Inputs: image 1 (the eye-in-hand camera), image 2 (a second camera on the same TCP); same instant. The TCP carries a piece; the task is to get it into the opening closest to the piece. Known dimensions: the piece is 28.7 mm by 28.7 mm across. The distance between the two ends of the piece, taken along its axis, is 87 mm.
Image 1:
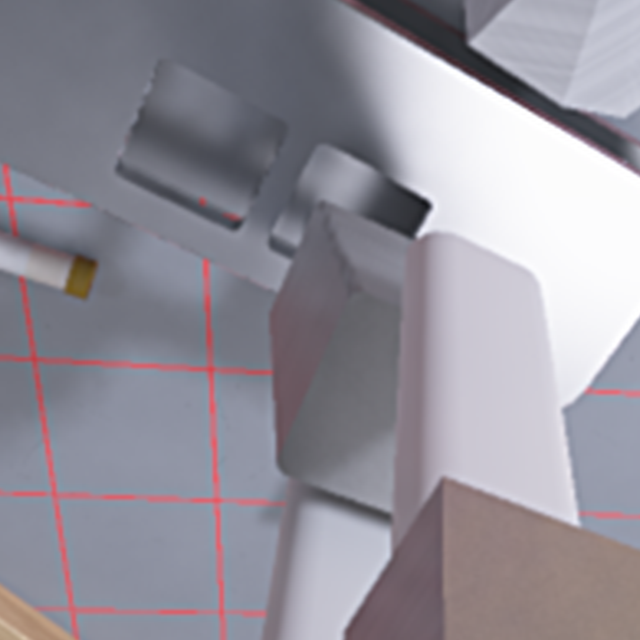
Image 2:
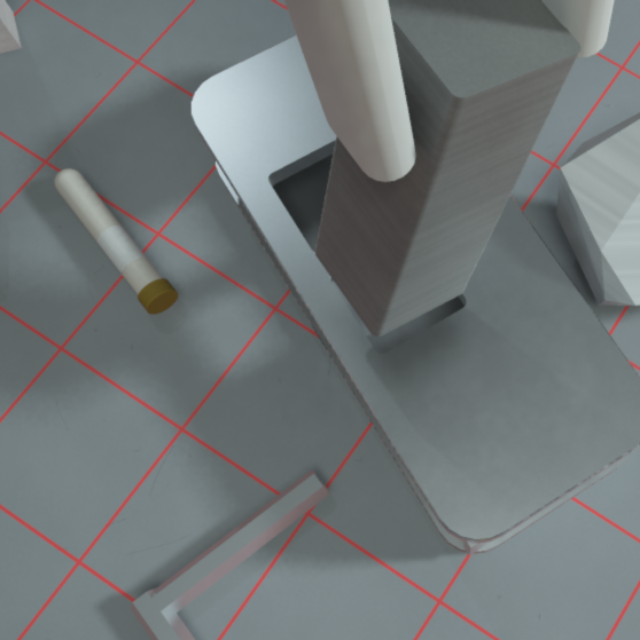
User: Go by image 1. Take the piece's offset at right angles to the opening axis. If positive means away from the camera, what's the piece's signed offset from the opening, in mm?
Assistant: +3.8 mm
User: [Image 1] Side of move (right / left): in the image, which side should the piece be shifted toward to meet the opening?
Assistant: Left
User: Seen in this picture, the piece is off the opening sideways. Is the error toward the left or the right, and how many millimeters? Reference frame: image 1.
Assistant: Toward the right, 2.3 mm
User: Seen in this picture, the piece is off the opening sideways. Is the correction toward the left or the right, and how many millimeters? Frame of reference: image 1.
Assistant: Toward the left, 2.3 mm
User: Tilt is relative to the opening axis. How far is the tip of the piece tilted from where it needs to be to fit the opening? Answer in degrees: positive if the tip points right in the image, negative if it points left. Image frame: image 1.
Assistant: -5°
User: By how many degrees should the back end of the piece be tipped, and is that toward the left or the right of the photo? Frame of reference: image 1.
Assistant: 5°, toward the left.
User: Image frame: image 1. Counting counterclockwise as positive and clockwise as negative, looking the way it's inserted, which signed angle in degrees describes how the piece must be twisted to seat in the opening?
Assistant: -3°
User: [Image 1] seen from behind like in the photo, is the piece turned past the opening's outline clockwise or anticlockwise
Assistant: anticlockwise
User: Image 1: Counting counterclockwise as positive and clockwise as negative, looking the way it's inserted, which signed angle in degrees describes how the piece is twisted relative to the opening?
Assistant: 3°
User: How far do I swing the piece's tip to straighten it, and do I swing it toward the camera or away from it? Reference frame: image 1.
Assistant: 15°, toward the camera
